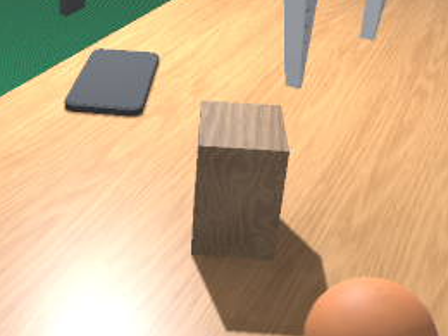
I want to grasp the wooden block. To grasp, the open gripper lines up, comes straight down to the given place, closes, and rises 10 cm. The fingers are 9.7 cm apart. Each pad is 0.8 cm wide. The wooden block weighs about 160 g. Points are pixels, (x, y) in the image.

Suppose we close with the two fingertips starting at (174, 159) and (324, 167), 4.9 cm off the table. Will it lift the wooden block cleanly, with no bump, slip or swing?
Yes.
